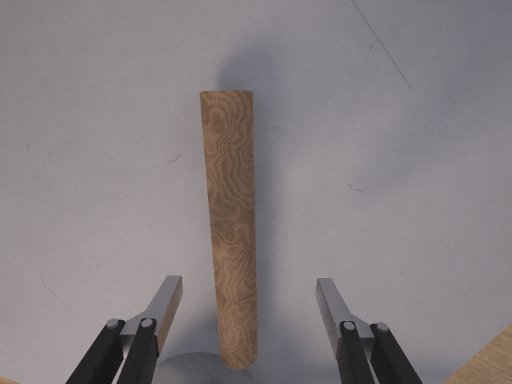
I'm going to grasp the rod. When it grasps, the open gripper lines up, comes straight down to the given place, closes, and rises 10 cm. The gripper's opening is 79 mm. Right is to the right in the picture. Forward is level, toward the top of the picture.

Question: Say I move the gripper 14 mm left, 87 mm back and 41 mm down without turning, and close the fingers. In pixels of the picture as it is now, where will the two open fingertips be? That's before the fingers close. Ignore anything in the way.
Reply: (187, 339) and (281, 340)

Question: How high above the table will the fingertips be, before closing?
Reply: 8 mm

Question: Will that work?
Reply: Yes.
